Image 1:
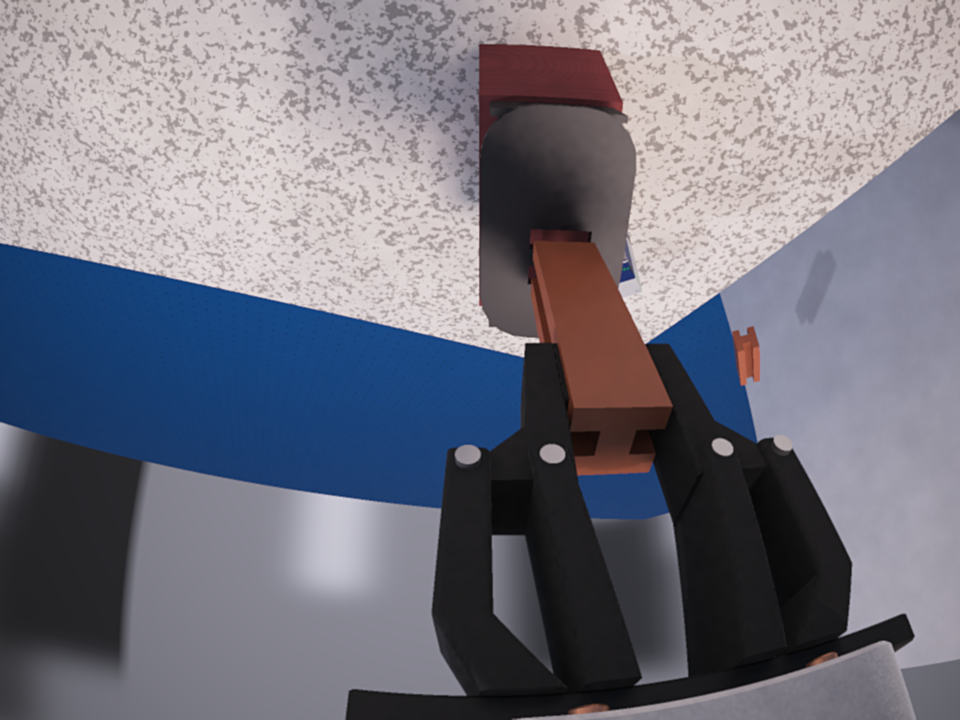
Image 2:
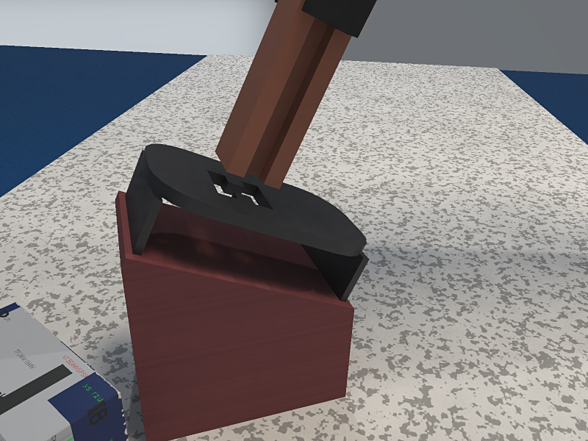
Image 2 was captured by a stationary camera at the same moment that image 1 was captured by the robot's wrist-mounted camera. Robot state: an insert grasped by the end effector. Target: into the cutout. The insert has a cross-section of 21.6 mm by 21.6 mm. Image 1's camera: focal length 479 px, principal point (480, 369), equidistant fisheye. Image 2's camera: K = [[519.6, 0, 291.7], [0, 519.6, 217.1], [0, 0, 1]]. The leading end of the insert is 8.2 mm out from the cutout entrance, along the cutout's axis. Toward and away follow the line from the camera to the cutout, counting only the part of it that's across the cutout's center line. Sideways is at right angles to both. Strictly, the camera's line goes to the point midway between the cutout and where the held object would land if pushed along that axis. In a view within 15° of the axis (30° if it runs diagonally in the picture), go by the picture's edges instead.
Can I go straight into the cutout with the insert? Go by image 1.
Yes. It's lined up and straight, so slide it straight in.

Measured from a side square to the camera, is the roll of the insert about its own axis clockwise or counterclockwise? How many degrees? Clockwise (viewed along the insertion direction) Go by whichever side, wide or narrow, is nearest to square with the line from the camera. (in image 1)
clockwise, 22°

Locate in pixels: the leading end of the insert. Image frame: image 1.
(562, 269)

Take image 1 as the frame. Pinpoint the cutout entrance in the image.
(559, 258)

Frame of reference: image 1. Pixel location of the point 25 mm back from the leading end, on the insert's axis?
(573, 304)

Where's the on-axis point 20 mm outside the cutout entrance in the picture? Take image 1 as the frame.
(567, 283)

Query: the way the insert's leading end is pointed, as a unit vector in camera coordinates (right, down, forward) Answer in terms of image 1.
[0.00, -0.62, 0.78]

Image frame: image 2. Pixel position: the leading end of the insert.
(246, 169)

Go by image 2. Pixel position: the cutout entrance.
(239, 189)

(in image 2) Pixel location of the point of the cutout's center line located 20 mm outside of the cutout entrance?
(260, 142)

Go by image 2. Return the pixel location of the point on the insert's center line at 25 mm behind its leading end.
(273, 109)

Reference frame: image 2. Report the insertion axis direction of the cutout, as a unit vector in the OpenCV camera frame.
[-0.42, 0.86, 0.29]

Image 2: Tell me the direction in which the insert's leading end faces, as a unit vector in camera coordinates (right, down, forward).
[-0.42, 0.86, 0.29]

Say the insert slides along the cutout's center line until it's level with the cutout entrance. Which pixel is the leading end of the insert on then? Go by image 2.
(238, 188)

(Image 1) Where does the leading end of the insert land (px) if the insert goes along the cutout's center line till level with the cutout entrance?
(558, 259)
